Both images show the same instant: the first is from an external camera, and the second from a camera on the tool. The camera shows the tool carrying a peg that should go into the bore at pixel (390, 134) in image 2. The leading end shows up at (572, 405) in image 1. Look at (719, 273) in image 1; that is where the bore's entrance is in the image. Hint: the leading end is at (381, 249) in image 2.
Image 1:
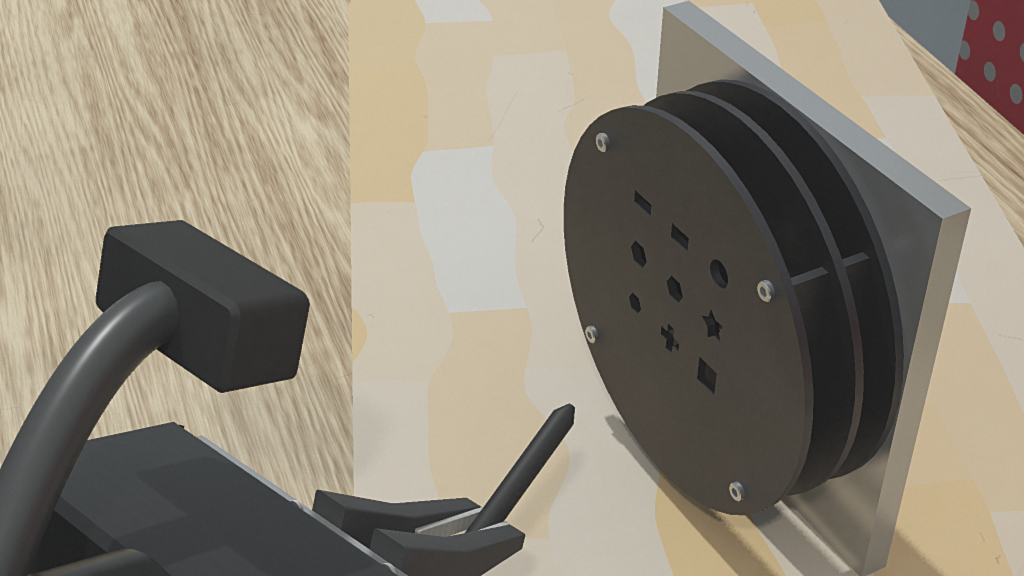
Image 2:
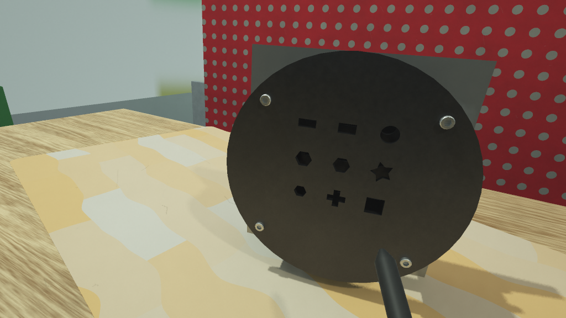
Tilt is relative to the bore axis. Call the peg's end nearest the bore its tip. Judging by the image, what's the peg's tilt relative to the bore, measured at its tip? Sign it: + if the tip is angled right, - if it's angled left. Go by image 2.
-9°

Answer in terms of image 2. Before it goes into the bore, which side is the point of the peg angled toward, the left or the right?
It's angled toward the left.

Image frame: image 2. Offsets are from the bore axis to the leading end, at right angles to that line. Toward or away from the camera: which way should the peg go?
Toward the camera

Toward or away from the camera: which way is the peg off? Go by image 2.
Away from the camera

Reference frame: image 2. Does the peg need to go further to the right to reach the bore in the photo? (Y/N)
Y

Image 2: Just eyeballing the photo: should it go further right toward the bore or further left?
It should go further right.

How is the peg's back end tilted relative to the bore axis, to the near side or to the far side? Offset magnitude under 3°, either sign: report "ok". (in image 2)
far side
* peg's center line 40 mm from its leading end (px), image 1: (489, 520)
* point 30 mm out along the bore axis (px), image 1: (629, 305)
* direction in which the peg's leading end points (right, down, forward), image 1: [0.58, -0.77, 0.25]
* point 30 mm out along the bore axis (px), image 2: (395, 155)
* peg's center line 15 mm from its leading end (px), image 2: (393, 296)
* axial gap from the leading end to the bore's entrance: 47.6 mm
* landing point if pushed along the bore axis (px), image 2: (378, 190)
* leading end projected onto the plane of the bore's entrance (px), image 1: (710, 353)

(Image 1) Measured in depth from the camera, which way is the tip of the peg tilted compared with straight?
Toward the camera

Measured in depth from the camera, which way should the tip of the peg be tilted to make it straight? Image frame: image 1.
Away from the camera

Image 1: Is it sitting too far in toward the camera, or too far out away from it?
Too far out away from it

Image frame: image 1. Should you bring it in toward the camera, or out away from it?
In toward the camera
